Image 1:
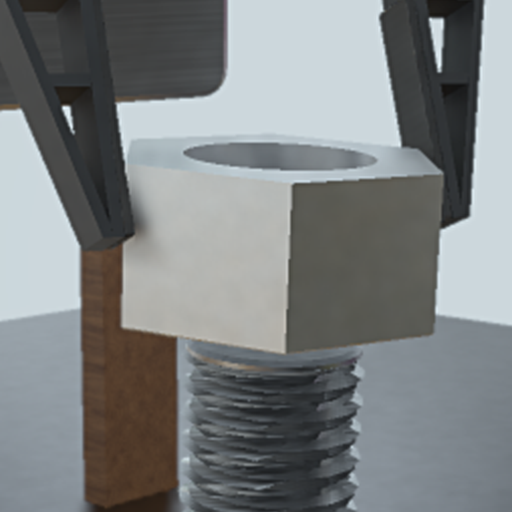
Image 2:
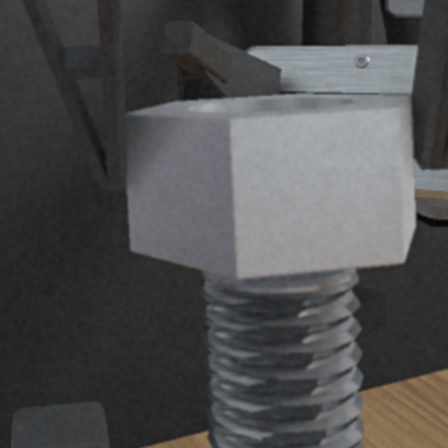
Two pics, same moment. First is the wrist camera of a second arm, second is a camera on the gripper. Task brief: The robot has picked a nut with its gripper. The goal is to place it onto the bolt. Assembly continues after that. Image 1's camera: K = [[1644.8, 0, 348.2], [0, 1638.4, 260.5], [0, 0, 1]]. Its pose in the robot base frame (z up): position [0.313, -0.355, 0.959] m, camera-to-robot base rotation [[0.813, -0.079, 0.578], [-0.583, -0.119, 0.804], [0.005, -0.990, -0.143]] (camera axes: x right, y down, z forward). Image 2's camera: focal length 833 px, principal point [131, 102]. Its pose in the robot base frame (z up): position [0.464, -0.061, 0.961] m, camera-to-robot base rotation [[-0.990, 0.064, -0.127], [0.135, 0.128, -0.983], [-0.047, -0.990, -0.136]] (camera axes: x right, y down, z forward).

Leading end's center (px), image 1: [274, 311]
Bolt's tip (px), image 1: [274, 339]
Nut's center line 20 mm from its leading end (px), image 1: [280, 158]
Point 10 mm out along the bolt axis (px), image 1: [277, 263]
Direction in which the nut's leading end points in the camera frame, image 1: [-0.05, 0.98, 0.20]
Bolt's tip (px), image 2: [277, 262]
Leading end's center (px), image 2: [276, 239]
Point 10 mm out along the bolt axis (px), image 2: [274, 196]
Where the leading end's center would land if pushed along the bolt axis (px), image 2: [277, 262]
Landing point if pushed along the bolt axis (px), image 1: [273, 338]

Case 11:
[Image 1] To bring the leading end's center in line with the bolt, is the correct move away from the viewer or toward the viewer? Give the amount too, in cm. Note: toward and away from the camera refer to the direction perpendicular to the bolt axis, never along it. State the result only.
Toward, 0.03 cm

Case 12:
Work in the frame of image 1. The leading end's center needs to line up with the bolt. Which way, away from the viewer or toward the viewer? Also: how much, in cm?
Toward, 0.03 cm

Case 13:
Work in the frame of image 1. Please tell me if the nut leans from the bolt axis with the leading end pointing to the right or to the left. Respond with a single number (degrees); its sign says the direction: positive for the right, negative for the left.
0.0

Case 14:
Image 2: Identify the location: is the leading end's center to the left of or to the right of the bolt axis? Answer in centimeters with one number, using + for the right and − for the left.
0.01

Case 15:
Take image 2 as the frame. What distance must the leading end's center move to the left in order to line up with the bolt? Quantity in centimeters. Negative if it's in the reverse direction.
0.01
